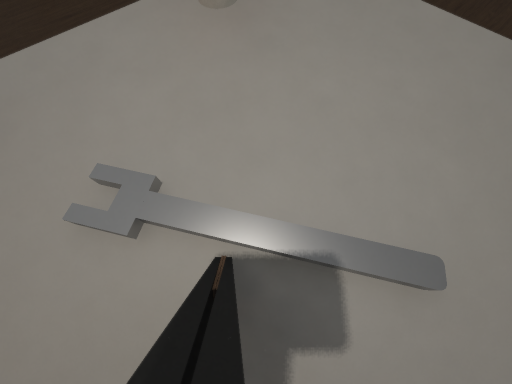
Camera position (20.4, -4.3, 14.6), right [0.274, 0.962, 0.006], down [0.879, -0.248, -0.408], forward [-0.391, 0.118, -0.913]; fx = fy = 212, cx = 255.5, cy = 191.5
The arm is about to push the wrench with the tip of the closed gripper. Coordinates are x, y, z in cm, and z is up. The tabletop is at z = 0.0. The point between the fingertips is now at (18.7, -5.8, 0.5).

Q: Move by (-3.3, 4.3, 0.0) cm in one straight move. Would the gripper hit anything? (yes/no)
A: yes

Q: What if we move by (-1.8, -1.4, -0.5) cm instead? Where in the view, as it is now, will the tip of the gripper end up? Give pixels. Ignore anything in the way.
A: (198, 245)

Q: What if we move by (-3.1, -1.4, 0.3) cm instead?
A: (193, 224)
